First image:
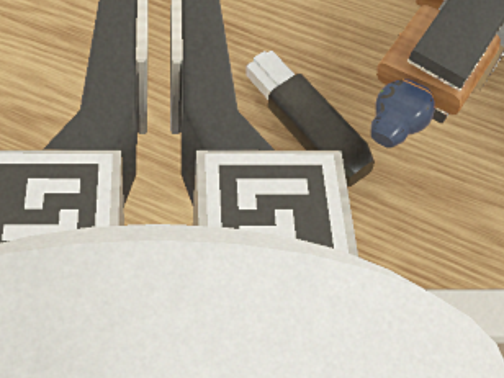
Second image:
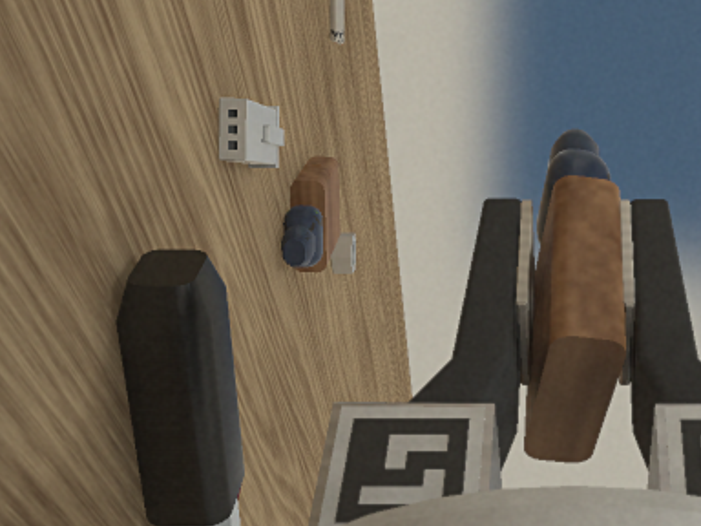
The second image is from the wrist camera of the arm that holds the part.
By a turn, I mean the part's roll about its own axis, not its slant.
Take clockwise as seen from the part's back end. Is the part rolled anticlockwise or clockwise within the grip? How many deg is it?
Clockwise, 10°

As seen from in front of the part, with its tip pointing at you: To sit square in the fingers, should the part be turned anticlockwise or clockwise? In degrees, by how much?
Clockwise, 10°
